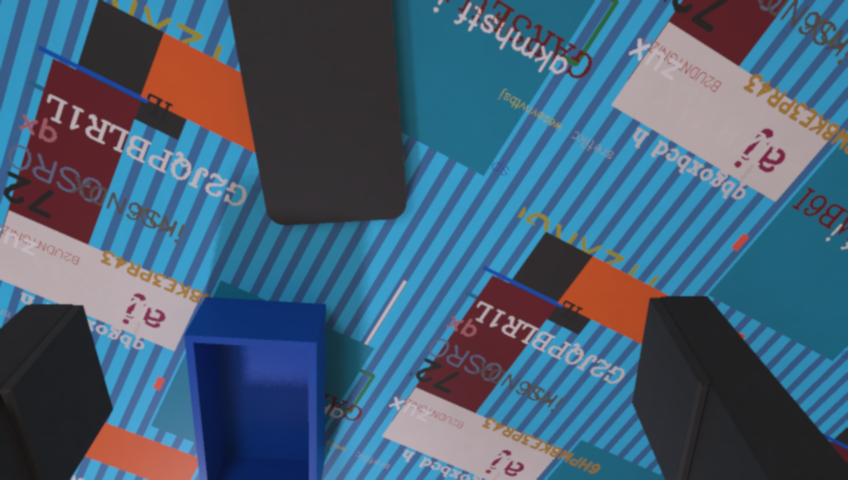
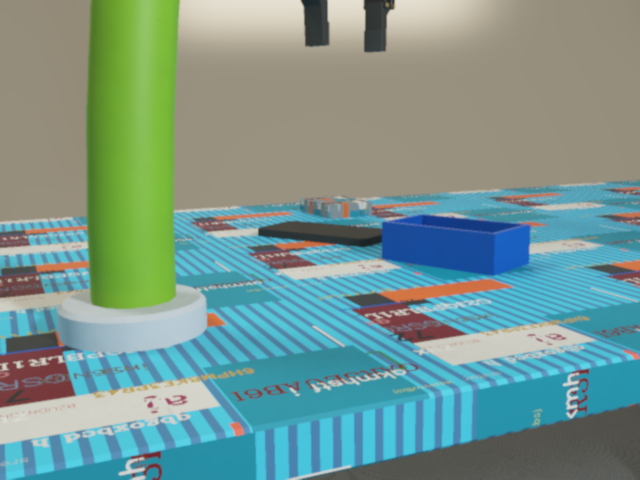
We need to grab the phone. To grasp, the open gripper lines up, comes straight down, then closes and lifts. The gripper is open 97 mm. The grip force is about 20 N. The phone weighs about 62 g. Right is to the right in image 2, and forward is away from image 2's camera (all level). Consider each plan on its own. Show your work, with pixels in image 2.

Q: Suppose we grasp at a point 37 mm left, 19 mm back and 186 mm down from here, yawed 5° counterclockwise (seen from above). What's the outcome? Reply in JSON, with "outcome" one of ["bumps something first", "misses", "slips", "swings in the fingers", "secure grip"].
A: Open fingertips: [289, 232] and [337, 219]
Their height above the table: 12 mm
Way in: clear.
Between the pads: nothing. They close 3 mm short of it.
Answer: {"outcome": "misses"}

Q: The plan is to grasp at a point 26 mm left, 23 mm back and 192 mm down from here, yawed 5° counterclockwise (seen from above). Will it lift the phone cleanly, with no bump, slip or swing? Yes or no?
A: Open fingertips: [300, 238] and [348, 225]
Their height above the table: 5 mm
Way in: clear.
The fingers overlap it by 3 mm from their tips.
Width at the pads: 67 mm
Once gripped, the pads press on it head-on.
Weight: about 62 g
Center of mass: [325, 232], 1 mm horizontally from the middle of where it's gripped
The pads can hold that.
Answer: Yes

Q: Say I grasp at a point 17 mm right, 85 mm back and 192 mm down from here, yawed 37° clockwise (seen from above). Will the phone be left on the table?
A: Open fingertips: [322, 244] and [414, 238]
Their height above the table: 5 mm
Way in: clear.
The fingers overlap it by 3 mm from their tips.
They meet a corner or a slope.
That's too steep for friction to hold.
Answer: Yes.

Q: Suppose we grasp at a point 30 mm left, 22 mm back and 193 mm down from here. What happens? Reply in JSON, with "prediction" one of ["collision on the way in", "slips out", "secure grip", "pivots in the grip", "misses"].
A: Open fingertips: [293, 238] and [347, 226]
Their height above the table: 5 mm
Way in: clear.
The fingers overlap it by 4 mm from their tips.
Width at the pads: 67 mm
Once gripped, the pads press on it head-on.
Weight: about 62 g
Center of mass: [325, 232], 3 mm horizontally from the middle of where it's gripped
The pads can hold that.
Answer: {"prediction": "secure grip"}
